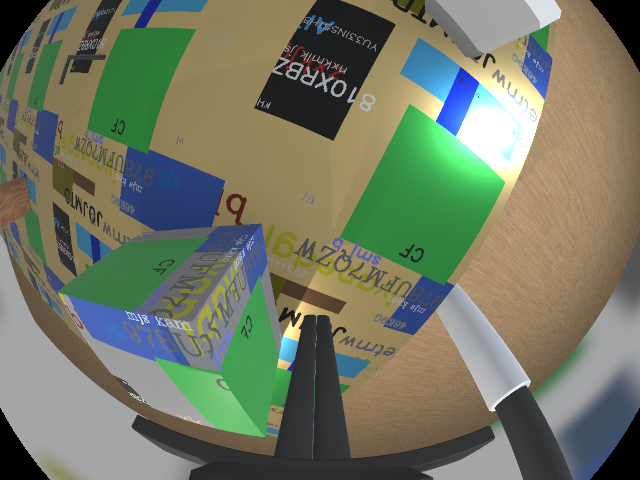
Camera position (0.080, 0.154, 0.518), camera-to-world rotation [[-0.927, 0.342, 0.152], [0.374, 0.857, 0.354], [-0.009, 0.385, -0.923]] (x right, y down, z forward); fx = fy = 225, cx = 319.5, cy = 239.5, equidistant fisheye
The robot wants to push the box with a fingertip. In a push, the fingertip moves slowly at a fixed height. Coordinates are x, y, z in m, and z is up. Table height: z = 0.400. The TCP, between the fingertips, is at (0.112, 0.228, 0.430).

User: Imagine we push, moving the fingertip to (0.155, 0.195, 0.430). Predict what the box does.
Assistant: It slides, and turns counterclockwise by about 15° (seen from above).
